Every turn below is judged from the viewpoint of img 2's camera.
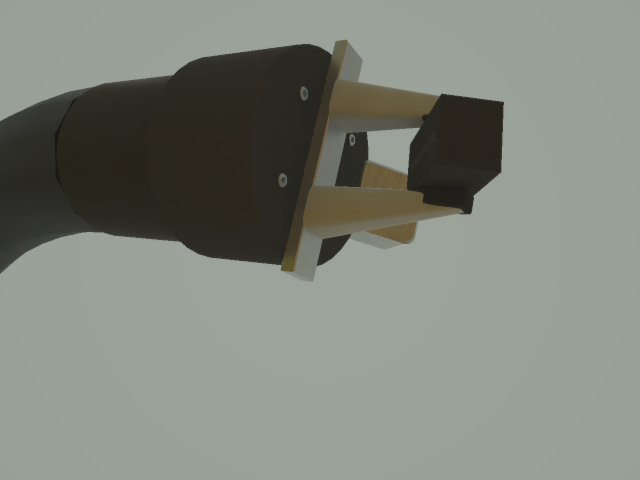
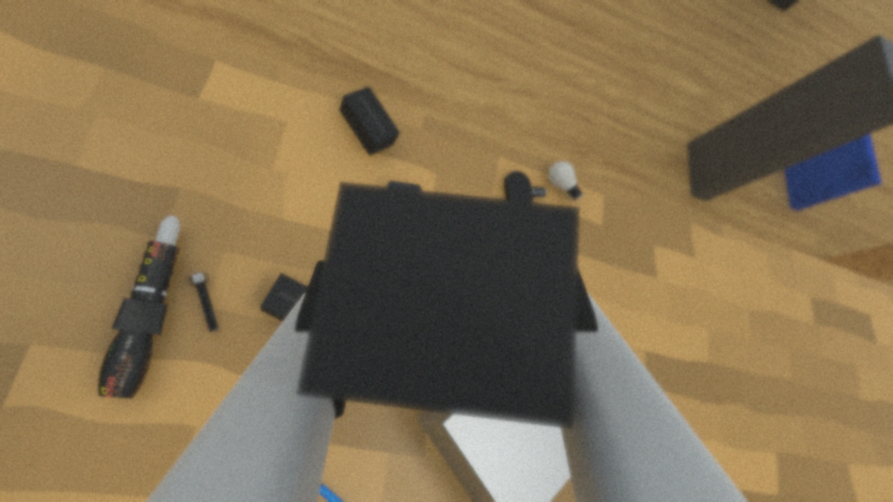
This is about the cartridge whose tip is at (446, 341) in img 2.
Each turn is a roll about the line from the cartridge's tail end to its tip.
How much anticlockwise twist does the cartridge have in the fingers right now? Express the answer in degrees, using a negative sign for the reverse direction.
-7
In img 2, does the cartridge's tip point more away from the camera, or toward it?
Away
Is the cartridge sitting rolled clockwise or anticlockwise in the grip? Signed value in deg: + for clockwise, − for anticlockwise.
+7
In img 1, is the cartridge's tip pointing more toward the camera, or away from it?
Toward
